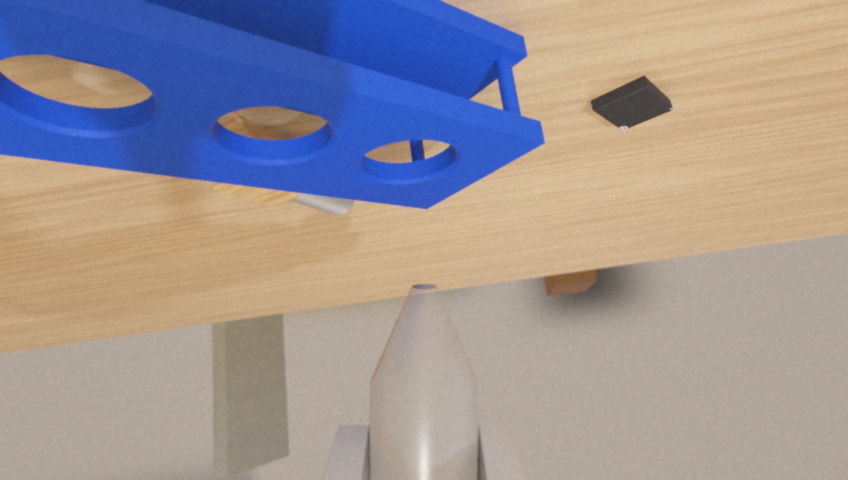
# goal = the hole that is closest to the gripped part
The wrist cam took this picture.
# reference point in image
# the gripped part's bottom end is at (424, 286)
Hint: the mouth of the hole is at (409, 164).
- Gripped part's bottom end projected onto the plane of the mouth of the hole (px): (408, 163)
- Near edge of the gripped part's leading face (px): (423, 283)
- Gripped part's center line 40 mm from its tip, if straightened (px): (442, 438)

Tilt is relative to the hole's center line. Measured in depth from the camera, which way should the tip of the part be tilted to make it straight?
Toward the camera

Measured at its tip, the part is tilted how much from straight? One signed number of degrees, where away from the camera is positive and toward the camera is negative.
+2°
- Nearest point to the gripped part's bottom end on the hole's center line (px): (424, 286)

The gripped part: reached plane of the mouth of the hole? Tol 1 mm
No

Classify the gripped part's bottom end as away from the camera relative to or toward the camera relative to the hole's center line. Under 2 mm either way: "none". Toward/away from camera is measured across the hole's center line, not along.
none
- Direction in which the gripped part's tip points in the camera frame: [0.00, -0.95, 0.31]
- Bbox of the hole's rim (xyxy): [361, 141, 457, 183]
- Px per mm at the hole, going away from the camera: 1.4
